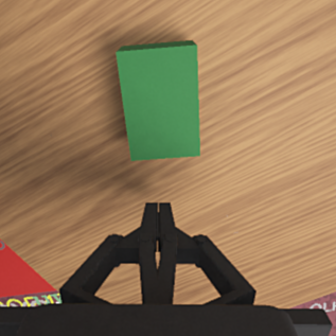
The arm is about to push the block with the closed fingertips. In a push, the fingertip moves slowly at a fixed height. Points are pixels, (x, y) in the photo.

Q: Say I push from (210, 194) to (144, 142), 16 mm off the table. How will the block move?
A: It slides, and turns clockwise by about 15° (seen from above).
